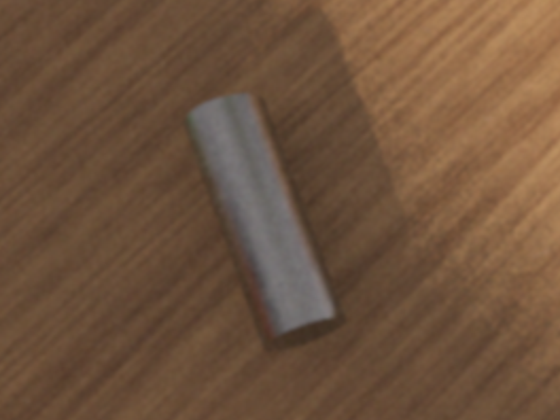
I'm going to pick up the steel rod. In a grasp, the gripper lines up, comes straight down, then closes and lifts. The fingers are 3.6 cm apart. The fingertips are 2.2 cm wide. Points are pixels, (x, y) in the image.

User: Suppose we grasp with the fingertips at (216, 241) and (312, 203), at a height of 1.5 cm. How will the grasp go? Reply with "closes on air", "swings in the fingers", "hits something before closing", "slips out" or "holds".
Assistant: holds
